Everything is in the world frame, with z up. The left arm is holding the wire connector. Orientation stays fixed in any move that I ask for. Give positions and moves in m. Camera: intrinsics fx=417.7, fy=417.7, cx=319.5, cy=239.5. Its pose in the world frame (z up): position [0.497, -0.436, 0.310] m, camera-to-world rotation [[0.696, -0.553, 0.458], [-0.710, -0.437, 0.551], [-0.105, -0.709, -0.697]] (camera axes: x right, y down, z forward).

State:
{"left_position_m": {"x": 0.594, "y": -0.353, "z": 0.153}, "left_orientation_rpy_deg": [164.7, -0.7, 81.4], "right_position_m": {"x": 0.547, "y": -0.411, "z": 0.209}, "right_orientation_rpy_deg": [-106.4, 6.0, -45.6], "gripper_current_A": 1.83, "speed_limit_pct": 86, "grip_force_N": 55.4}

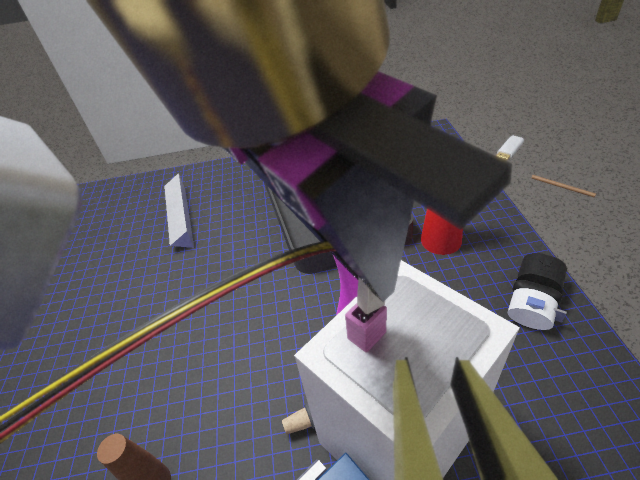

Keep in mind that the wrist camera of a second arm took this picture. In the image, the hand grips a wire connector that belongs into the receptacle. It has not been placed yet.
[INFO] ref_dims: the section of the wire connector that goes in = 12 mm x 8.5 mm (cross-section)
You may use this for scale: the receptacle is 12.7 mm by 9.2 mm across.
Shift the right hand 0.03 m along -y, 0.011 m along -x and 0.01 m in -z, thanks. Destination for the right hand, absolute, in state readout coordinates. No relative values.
{"x": 0.536, "y": -0.441, "z": 0.199}
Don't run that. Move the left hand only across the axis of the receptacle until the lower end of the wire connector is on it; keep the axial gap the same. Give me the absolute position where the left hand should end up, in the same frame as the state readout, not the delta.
{"x": 0.590, "y": -0.353, "z": 0.153}
